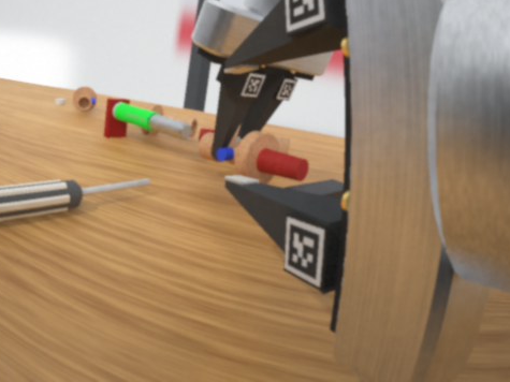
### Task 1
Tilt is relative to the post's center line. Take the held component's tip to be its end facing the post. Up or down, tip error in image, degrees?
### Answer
Down 2°

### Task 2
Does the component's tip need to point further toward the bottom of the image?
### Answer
No

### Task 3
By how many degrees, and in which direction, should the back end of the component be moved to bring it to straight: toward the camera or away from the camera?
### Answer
6°, away from the camera

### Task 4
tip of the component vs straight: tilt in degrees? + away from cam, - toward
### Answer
+6°

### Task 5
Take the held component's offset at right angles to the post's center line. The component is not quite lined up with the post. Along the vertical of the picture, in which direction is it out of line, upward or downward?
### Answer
Downward

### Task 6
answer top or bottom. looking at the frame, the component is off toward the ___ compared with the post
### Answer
bottom

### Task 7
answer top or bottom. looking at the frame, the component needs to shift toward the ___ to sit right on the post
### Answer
top
